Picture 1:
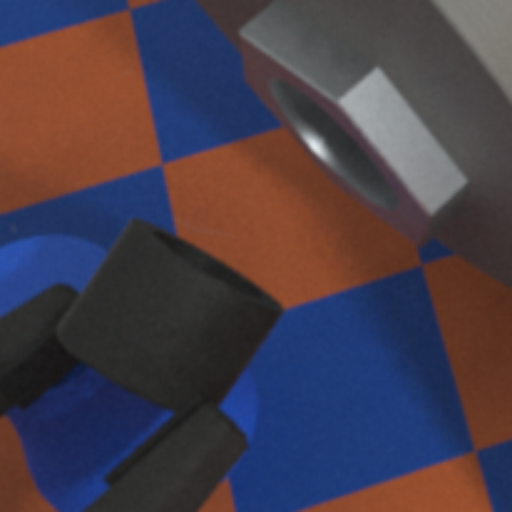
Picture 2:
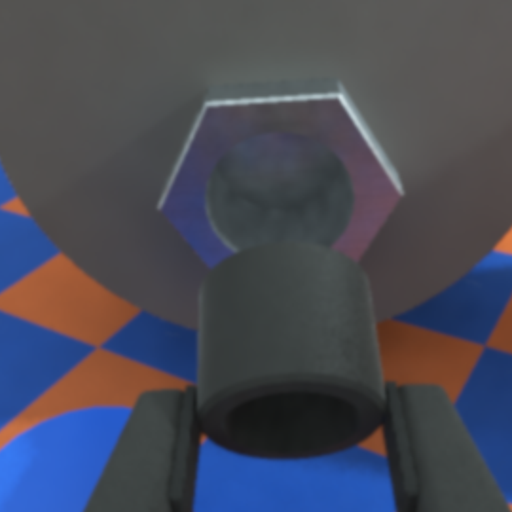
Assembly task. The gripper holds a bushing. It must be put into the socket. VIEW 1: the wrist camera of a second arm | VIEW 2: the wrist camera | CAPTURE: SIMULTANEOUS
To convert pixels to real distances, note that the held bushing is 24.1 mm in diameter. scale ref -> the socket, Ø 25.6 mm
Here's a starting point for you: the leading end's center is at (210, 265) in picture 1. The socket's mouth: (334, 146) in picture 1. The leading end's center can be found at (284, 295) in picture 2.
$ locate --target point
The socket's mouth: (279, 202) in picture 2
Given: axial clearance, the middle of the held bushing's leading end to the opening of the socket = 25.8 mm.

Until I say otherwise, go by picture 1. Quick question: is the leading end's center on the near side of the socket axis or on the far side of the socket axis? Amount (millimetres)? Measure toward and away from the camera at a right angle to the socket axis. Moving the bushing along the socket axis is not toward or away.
1 mm to the far side

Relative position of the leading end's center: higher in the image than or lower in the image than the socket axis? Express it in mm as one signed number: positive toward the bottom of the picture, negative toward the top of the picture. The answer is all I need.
1

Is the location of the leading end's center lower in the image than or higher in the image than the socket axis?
lower

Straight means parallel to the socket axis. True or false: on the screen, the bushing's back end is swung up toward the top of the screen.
False

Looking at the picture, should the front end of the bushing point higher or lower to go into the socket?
lower

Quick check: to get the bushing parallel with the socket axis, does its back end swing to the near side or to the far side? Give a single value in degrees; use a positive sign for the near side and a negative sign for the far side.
14

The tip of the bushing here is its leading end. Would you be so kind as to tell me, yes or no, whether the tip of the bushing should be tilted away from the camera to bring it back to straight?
Yes
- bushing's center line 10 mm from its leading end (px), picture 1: (172, 321)
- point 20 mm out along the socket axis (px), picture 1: (234, 233)
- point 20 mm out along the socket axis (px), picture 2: (280, 266)
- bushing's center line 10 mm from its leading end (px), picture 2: (288, 356)
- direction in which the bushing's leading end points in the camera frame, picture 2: [-0.03, -0.81, 0.59]
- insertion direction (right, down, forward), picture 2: [0.01, -0.57, 0.82]
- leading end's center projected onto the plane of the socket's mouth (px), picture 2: (282, 208)
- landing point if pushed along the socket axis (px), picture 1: (339, 152)
